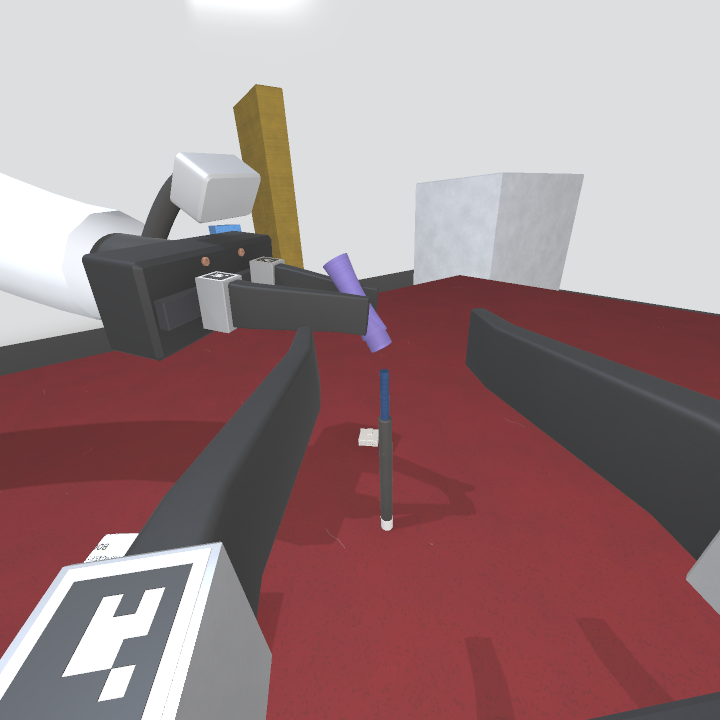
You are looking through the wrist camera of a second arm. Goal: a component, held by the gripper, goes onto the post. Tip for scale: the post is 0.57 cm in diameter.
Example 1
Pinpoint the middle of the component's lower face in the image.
(381, 347)

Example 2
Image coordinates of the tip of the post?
(384, 371)

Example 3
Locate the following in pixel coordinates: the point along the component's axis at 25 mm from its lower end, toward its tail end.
(361, 309)

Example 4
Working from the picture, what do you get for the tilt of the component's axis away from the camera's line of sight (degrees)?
82.8

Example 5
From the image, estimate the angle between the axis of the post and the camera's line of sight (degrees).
62.5

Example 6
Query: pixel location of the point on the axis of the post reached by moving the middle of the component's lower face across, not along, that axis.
(383, 347)

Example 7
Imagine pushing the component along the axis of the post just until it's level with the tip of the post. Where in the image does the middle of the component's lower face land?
(382, 370)

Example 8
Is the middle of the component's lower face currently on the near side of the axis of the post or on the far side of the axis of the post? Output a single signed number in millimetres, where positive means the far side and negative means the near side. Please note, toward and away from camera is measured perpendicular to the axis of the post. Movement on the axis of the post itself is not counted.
0.3

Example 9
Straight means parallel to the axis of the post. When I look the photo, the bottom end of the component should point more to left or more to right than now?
left

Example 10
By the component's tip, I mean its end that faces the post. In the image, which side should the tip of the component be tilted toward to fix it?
Left

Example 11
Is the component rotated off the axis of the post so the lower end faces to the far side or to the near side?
Near side

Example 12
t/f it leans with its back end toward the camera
false
